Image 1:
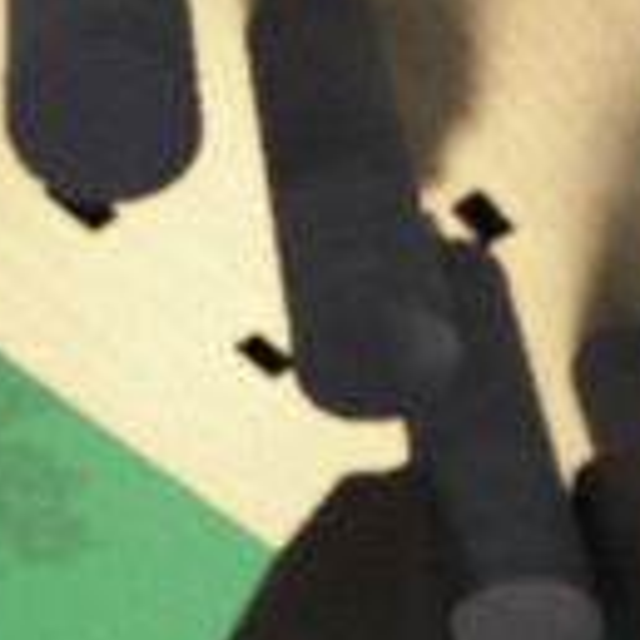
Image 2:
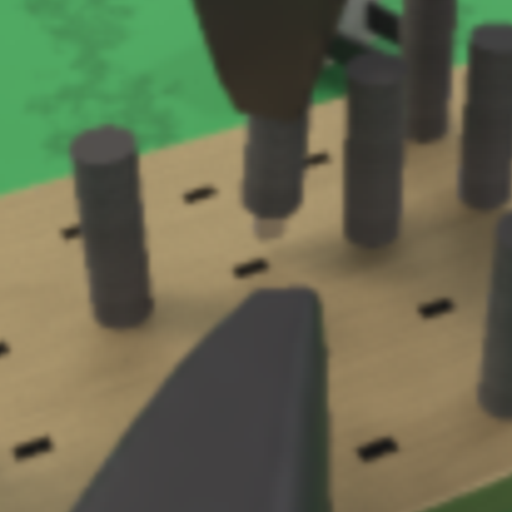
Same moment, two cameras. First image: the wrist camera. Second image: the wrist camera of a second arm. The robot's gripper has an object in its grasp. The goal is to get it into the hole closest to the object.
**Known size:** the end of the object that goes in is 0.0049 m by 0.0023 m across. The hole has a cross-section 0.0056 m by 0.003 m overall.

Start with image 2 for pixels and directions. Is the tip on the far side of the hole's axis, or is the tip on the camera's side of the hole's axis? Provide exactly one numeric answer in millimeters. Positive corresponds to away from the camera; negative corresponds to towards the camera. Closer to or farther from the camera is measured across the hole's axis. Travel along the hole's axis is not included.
3.9
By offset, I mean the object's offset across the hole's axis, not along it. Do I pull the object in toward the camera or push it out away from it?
Pull it in toward the camera, 3.9 mm.
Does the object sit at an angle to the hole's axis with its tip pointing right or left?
left
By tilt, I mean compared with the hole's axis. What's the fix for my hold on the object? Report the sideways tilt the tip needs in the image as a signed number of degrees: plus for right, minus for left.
5°
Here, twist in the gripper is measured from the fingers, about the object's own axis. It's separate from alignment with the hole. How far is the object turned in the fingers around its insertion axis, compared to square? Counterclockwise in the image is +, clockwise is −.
25°
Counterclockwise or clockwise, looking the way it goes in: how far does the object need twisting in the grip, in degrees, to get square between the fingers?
clockwise, 25 degrees
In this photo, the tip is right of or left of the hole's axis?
right
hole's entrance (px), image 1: (483, 218)
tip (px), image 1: (430, 230)
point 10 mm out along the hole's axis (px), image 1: (510, 311)
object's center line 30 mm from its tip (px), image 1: (500, 538)
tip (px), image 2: (268, 236)
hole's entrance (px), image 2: (250, 268)
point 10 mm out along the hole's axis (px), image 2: (248, 217)
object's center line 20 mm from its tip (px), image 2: (277, 129)
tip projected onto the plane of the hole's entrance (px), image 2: (268, 251)
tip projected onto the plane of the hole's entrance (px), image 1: (423, 203)
